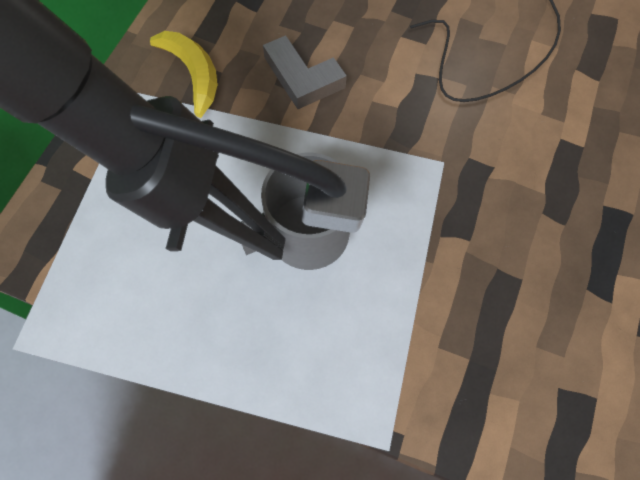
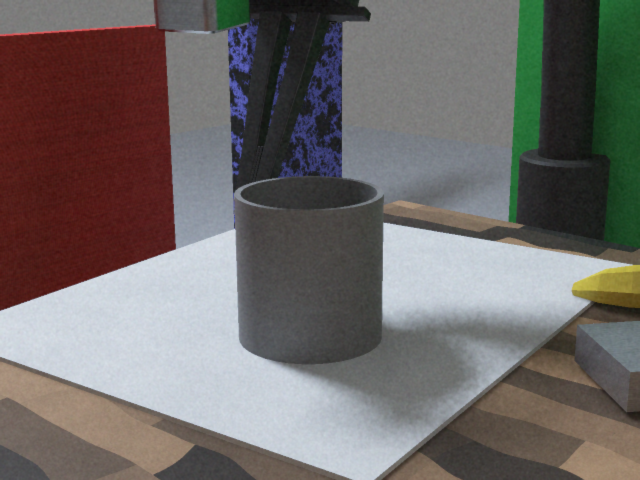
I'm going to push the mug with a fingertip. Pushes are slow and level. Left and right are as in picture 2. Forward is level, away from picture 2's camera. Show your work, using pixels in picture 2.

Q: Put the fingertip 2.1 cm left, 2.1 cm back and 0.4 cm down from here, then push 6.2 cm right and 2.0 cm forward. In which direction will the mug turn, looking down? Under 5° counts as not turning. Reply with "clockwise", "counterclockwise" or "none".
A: Center of mass: (309, 273)
Path: (215, 213) to (320, 204)
Looking along the push, its line passes 2.9 cm left of the center of mass.
Pushing on the left turns it clockwise.
Answer: clockwise
